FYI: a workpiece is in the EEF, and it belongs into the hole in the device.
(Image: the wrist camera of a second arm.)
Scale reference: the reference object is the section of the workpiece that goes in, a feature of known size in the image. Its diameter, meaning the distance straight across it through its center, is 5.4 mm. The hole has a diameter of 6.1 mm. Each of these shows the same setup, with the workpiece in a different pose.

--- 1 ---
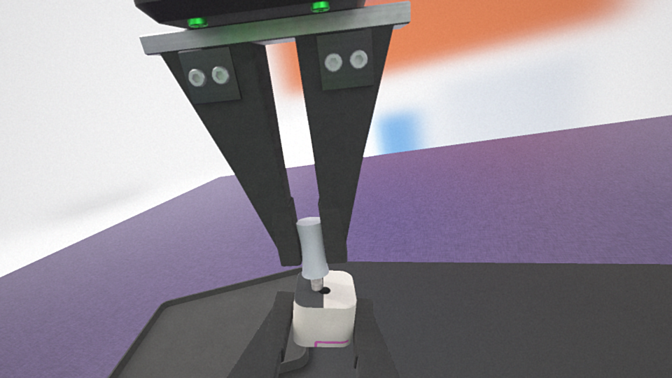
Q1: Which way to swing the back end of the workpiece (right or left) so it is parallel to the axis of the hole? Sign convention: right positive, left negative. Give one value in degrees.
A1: 10

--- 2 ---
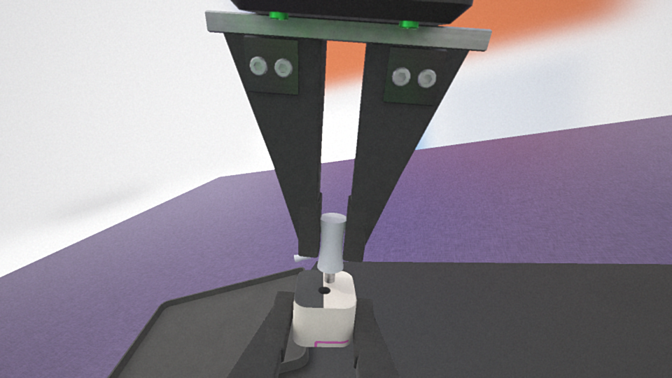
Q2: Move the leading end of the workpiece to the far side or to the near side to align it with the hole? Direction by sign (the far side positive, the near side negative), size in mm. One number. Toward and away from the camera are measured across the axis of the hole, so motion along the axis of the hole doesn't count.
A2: -5.7
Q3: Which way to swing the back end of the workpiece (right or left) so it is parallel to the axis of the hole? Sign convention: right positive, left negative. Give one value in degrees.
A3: 1

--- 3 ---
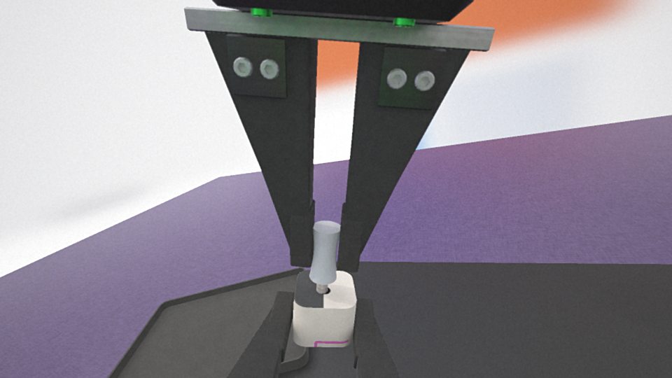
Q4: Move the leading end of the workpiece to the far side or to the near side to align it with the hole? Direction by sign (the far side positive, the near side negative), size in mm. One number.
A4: 0.6
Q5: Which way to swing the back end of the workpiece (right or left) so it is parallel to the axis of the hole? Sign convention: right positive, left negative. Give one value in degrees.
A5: 0

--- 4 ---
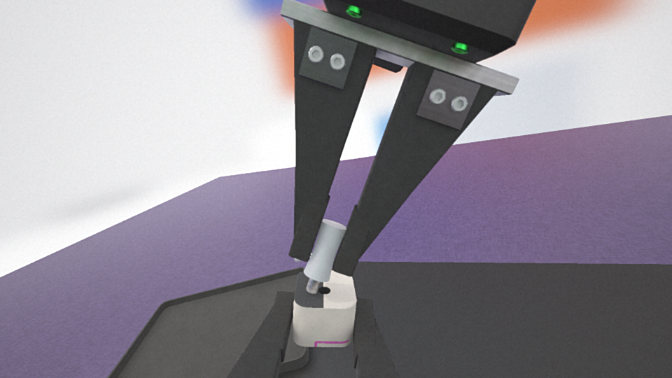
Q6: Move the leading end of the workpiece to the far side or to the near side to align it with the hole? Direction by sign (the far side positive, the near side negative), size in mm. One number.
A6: 2.4
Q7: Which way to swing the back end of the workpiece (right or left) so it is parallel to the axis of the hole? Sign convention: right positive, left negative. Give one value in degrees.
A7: -15

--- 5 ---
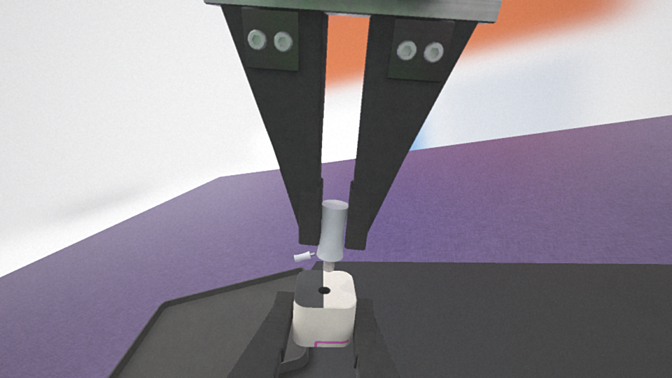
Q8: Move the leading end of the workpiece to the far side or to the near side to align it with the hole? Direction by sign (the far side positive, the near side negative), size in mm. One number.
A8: -4.1
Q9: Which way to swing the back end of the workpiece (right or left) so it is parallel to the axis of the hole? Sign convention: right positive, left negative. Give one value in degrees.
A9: -2
